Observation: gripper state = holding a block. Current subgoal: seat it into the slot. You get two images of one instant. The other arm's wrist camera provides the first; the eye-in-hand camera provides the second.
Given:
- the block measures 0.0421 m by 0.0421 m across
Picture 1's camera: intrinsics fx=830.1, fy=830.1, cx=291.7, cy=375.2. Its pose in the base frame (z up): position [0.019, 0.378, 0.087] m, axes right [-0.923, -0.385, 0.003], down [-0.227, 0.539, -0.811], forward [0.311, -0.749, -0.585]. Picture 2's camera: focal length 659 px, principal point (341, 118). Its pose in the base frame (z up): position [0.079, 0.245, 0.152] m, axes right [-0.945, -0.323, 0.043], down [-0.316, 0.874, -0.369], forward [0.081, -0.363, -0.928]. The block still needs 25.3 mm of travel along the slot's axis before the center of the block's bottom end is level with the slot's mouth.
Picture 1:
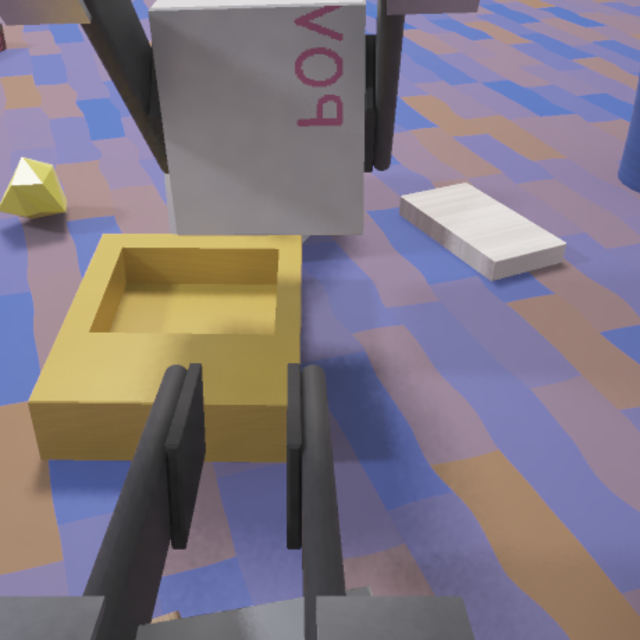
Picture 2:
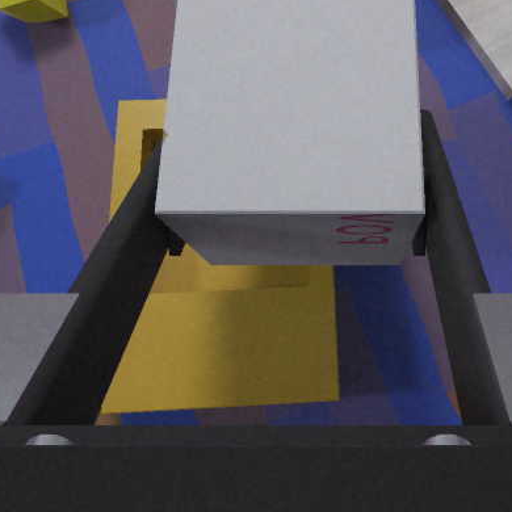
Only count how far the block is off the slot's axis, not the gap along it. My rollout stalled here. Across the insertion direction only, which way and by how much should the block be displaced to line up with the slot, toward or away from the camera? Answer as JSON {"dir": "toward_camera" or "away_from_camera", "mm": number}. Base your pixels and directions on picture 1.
{"dir": "away_from_camera", "mm": 2.3}
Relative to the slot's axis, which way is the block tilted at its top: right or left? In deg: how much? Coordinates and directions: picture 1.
left, 2°
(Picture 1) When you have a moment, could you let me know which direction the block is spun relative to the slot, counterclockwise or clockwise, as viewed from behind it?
Clockwise
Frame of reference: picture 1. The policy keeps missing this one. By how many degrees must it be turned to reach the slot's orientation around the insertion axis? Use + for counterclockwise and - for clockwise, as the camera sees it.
3°
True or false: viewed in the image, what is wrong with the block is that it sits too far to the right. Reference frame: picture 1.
True
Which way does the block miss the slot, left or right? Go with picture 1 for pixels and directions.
right
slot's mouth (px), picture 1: (191, 287)
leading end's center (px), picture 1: (277, 198)
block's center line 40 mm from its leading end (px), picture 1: (267, 26)
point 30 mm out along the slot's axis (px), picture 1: (183, 179)
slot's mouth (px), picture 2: (222, 204)
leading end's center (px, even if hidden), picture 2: (307, 174)
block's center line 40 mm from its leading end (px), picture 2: (296, 109)
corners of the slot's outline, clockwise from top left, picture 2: (142, 129), (304, 123), (309, 286), (132, 294)
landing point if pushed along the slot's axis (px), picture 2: (307, 202)
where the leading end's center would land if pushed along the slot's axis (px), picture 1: (277, 288)
